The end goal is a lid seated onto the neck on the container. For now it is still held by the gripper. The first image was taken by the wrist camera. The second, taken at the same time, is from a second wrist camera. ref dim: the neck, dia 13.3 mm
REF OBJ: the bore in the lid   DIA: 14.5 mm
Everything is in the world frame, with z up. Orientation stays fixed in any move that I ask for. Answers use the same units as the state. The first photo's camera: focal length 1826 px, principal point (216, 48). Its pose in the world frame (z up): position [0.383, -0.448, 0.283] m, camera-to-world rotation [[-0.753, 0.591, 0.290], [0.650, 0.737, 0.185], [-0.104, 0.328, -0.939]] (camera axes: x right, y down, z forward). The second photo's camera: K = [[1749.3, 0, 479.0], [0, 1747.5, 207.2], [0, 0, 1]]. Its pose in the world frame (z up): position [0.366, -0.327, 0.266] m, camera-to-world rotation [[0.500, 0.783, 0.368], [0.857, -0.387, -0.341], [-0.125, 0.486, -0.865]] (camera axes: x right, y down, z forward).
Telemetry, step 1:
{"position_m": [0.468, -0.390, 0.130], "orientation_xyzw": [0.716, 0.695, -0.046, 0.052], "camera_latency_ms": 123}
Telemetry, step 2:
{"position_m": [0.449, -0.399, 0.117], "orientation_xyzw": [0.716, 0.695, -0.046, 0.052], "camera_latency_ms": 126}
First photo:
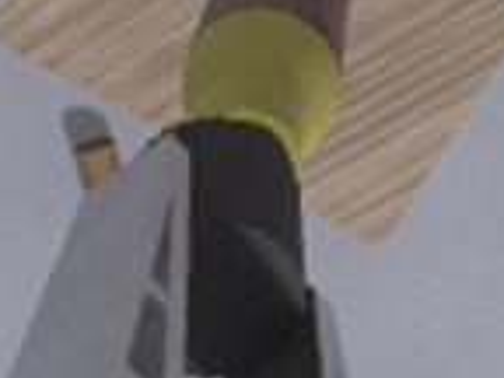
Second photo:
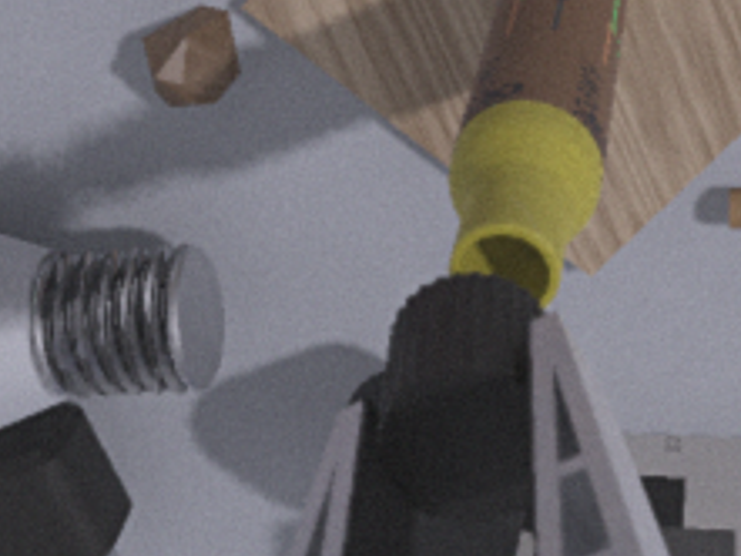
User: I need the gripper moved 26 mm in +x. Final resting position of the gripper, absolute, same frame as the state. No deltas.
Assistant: [0.475, -0.399, 0.117]

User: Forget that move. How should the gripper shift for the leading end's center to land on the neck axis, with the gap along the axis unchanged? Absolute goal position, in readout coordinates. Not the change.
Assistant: [0.449, -0.396, 0.117]

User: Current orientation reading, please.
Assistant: [0.716, 0.695, -0.046, 0.052]
